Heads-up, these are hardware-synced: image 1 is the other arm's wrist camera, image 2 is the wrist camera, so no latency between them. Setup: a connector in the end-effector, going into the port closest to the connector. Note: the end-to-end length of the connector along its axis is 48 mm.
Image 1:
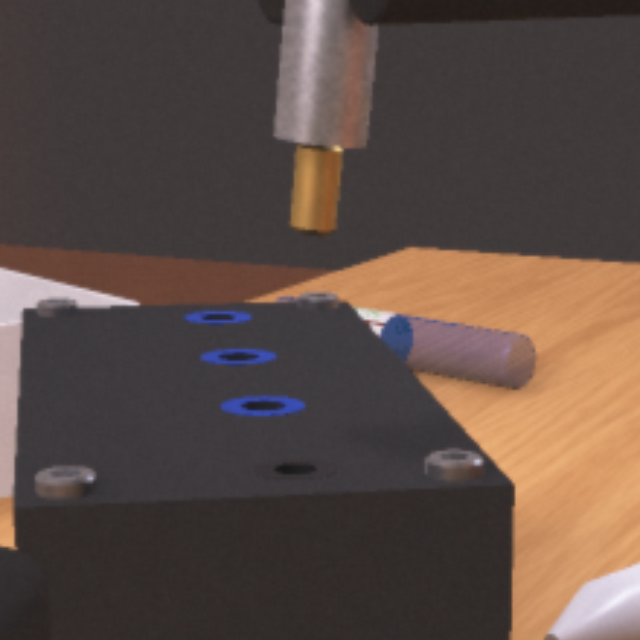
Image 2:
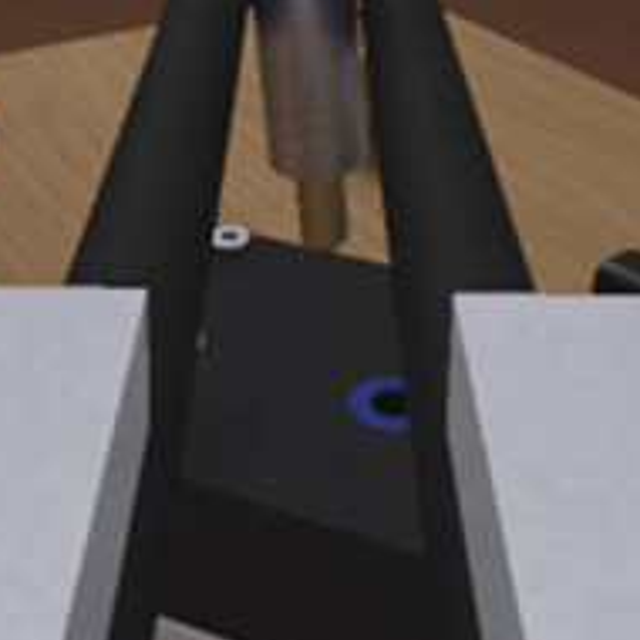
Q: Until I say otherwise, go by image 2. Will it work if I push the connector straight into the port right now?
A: Not yet. Swing the connector's rear end 4° to the right and 4° away from the viewer, pivoting on its tip. Shift the connector 8 mm to the right and 3 mm away from the viewer. Then push it straight in.
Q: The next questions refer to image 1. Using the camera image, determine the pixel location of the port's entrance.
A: (263, 406)
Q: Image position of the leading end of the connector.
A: (312, 233)
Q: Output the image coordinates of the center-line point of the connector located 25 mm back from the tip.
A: (331, 17)
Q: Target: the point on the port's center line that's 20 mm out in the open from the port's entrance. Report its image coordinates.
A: (259, 247)
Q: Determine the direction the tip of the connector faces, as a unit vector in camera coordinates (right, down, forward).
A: [-0.12, 0.94, 0.33]
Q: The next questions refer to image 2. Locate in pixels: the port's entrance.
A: (394, 402)
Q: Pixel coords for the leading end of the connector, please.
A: (325, 242)
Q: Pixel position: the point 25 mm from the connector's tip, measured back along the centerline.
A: (307, 39)
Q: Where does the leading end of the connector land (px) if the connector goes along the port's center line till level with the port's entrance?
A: (326, 415)
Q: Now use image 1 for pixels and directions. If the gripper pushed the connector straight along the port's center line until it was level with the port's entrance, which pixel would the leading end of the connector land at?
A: (314, 415)
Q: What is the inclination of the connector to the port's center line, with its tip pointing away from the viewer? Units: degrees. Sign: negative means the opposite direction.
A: 1
